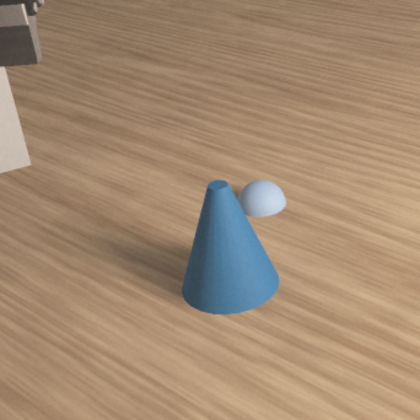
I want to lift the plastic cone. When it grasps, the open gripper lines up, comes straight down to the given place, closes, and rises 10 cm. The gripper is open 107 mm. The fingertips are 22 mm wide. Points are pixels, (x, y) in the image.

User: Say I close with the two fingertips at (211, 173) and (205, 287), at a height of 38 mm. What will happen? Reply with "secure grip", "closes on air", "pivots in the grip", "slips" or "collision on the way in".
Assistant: secure grip
